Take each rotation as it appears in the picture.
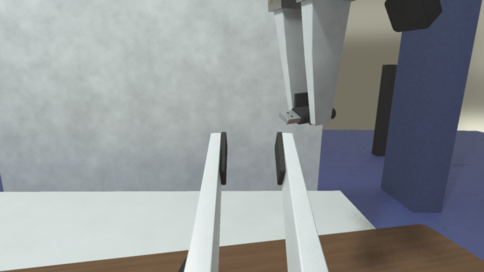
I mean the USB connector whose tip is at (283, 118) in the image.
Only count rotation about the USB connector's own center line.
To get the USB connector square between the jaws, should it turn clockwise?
No
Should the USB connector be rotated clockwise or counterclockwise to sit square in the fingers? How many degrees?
Counterclockwise, 23 deg
